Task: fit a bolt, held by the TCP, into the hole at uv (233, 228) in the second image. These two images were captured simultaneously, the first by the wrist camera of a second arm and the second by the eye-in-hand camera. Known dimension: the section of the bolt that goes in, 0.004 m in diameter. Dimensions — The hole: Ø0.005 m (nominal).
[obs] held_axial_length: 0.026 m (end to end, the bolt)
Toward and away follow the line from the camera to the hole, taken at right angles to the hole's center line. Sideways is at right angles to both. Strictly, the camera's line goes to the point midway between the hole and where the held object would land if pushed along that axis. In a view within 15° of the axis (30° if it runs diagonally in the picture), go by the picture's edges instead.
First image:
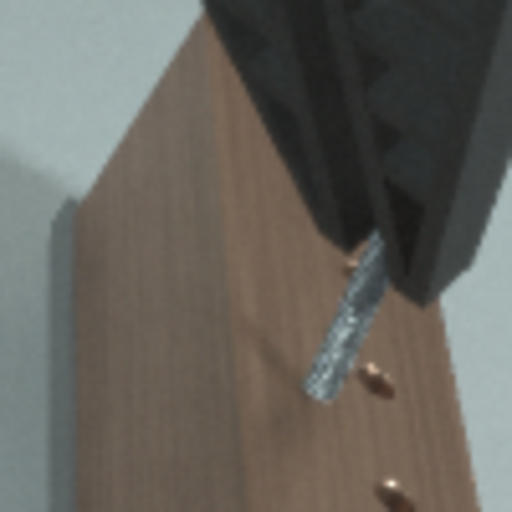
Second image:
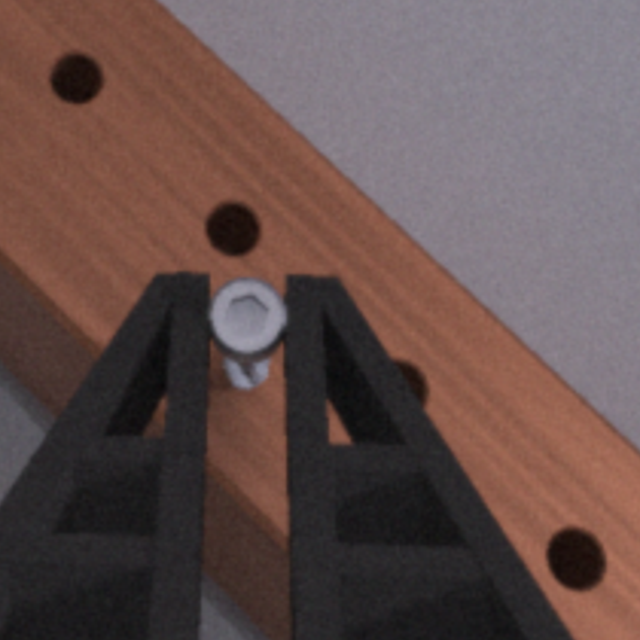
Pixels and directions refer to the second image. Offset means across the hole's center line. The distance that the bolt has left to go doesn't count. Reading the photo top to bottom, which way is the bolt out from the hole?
Toward the bottom
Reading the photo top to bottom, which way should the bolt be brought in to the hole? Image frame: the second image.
Toward the top
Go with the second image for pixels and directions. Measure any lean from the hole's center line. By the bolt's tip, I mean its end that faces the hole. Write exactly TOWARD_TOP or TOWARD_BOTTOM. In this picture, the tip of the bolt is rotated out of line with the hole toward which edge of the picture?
TOWARD_TOP
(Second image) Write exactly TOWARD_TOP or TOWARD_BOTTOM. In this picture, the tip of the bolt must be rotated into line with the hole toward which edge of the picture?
TOWARD_BOTTOM
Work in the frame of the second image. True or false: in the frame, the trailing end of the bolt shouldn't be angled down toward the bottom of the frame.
True
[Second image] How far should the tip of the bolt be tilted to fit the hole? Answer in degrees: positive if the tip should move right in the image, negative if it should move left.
-10°
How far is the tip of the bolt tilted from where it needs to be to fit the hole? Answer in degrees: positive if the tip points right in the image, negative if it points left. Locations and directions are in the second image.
+10°
